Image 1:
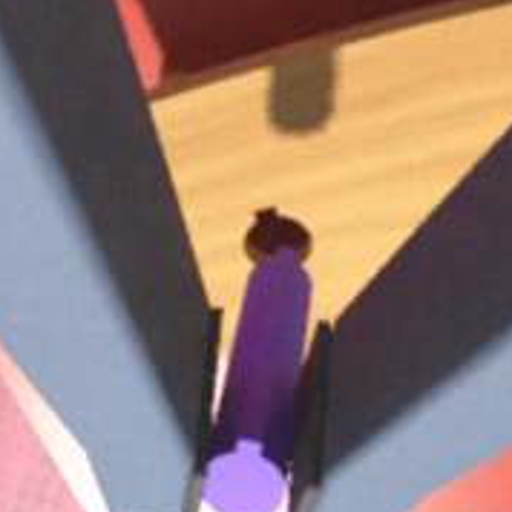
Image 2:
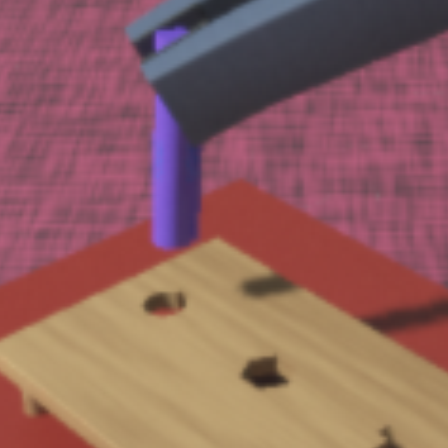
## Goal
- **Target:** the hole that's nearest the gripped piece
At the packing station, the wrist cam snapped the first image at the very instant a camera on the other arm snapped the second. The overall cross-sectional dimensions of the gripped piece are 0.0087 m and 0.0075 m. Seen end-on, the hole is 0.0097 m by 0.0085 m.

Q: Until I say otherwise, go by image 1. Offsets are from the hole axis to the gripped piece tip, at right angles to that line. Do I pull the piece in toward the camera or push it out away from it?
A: Push it out away from the camera, 2.8 mm.

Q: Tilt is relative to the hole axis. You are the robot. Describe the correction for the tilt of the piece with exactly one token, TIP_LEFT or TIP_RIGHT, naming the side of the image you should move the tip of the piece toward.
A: TIP_LEFT

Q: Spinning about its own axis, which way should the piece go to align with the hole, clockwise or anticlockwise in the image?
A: It should go anticlockwise.

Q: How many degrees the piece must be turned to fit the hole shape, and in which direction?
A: 27° counterclockwise

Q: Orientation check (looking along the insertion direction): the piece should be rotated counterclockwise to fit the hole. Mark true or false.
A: True

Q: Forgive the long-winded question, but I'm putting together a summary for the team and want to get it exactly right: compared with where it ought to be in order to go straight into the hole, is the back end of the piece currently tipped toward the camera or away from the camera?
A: Toward

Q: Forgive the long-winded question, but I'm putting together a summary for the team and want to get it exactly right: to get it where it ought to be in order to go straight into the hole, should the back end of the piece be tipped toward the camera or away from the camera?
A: Away
